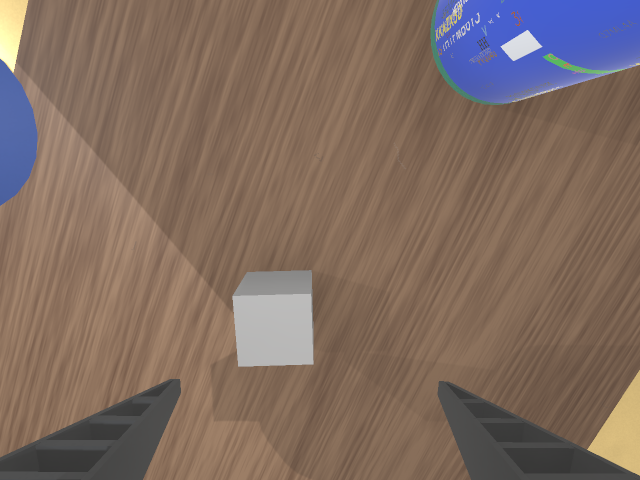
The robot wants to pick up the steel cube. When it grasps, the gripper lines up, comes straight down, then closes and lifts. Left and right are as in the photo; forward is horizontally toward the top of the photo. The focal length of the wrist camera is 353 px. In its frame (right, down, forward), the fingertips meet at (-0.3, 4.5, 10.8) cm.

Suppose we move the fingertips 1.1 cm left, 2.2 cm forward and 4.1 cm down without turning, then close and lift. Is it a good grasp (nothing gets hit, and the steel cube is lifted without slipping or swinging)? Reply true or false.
true

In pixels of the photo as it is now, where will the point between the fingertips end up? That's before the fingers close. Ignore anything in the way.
(283, 277)

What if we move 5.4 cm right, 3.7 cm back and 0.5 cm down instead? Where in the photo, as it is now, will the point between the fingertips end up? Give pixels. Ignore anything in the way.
(468, 471)

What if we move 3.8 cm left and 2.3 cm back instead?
(191, 450)

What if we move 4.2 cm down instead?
(311, 324)

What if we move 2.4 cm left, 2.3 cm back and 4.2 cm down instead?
(255, 373)

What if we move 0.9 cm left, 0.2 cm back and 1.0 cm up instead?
(277, 416)

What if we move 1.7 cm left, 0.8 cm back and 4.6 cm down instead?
(272, 336)
